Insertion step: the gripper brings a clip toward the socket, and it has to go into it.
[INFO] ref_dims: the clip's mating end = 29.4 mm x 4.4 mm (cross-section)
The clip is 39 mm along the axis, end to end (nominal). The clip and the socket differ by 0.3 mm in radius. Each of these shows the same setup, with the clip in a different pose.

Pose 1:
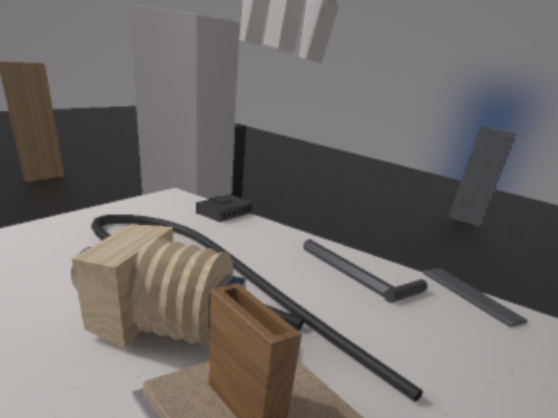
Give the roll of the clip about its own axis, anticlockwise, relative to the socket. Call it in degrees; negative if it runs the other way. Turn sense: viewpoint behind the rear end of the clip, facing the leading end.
0
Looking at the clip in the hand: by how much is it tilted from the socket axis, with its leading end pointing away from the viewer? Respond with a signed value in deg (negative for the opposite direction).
-1
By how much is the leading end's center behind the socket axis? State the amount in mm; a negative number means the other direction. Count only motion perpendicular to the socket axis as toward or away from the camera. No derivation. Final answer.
0
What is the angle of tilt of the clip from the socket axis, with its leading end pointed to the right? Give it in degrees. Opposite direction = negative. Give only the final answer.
-6
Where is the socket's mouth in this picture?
(254, 310)

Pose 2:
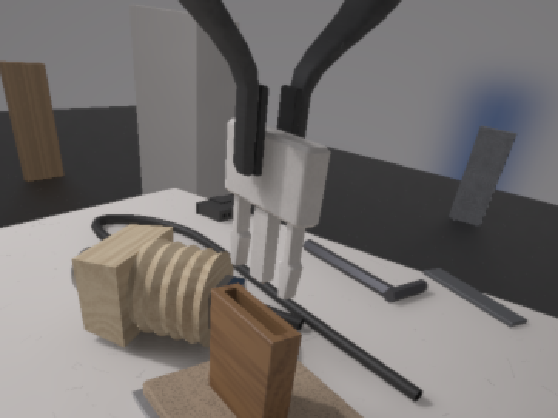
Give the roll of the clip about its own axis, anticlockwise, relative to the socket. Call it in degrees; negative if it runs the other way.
3
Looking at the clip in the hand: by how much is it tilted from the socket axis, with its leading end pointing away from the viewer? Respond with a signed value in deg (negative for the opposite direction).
0
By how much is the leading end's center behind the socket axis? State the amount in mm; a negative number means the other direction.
-2
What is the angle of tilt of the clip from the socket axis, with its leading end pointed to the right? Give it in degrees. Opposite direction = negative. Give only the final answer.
0
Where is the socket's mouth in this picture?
(254, 310)

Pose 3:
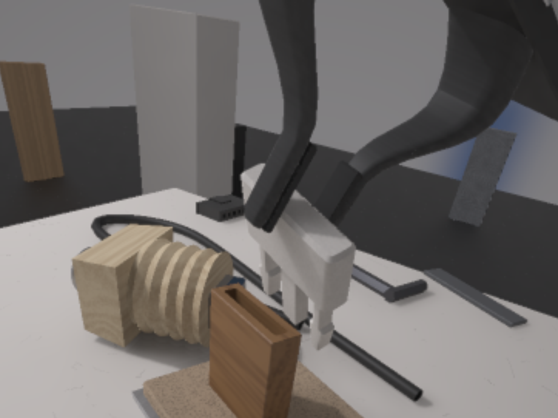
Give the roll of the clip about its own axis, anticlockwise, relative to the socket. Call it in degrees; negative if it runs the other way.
0
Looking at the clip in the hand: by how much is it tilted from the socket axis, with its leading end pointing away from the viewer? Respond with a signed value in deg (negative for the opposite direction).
24
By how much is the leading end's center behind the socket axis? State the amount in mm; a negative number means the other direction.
-11
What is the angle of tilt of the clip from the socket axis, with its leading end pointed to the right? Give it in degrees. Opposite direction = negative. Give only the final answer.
7
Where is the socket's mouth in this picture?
(254, 310)

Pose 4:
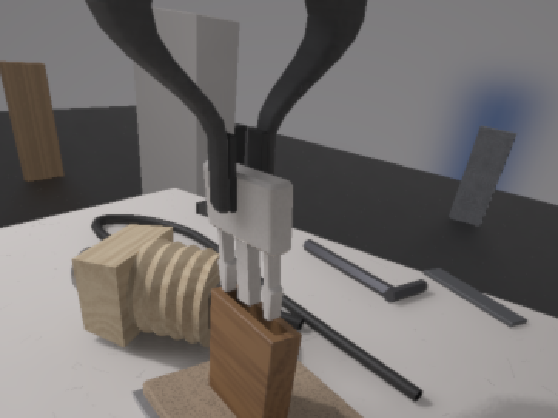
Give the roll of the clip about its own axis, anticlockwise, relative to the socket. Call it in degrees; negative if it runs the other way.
2
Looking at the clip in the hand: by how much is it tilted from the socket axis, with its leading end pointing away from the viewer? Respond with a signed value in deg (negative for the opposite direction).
-1
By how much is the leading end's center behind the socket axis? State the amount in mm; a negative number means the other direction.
3
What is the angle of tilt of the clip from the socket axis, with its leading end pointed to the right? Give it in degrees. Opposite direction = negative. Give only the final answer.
6
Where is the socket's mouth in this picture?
(254, 310)

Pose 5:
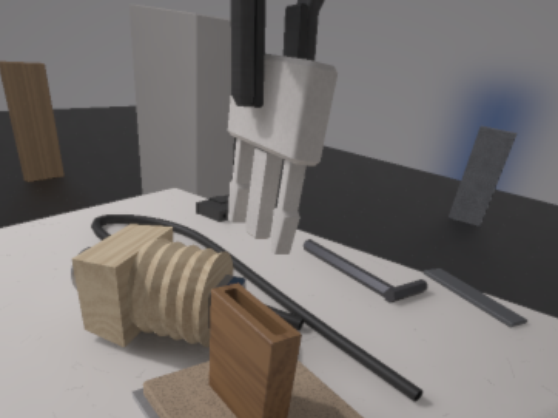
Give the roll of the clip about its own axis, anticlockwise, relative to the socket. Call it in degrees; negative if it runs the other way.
-5
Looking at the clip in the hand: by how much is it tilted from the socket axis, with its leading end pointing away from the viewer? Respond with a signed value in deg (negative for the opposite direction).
-3
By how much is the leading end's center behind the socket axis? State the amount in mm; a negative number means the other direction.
-7
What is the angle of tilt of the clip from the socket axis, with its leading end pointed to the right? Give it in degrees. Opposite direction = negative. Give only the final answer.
-3
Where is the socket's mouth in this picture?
(254, 310)

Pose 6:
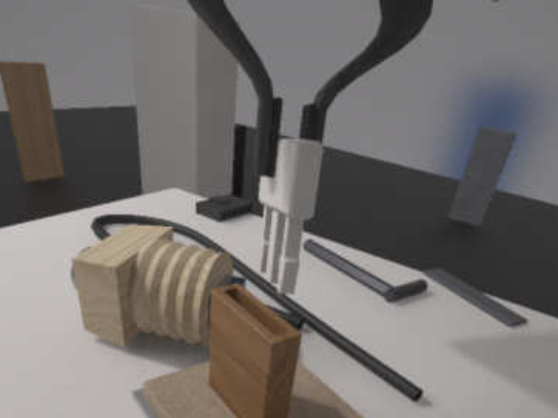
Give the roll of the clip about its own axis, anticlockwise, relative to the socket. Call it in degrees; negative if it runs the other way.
-21
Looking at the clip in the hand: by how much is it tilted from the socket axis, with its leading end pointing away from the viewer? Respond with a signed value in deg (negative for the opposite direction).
-12
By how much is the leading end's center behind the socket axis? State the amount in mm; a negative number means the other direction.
3
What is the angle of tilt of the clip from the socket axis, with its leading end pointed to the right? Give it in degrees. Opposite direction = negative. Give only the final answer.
0
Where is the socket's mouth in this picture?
(254, 310)

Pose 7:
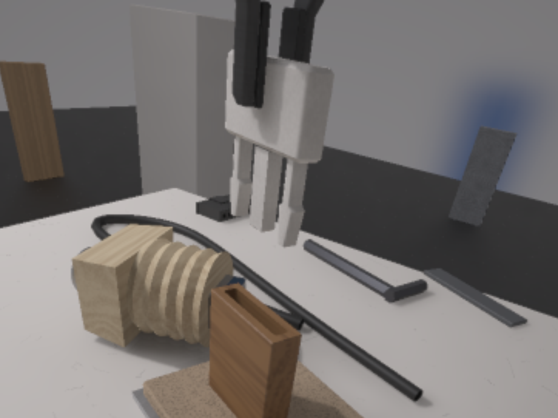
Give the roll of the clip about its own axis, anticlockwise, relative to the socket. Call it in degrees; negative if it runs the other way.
0
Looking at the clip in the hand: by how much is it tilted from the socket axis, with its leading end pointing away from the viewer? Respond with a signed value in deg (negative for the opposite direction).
0
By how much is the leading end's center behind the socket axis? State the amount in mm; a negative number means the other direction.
0
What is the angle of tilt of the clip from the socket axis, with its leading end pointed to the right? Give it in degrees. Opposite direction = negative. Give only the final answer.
0
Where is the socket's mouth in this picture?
(254, 310)

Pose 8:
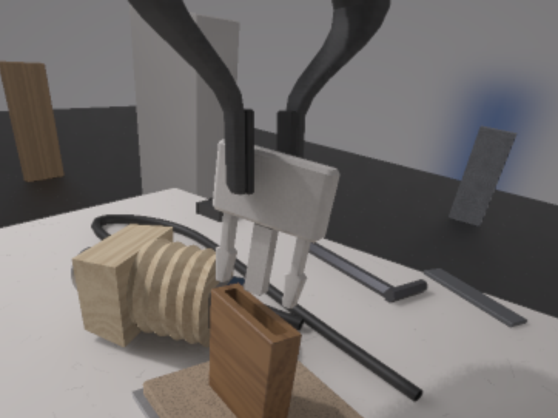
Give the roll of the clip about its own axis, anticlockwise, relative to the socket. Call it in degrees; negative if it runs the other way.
27
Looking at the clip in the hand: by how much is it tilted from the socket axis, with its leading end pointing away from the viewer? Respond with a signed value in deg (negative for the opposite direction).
-4
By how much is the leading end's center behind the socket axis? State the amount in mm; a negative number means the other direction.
0
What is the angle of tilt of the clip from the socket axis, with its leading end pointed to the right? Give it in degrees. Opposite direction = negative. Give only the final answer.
-4
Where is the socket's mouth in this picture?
(254, 310)
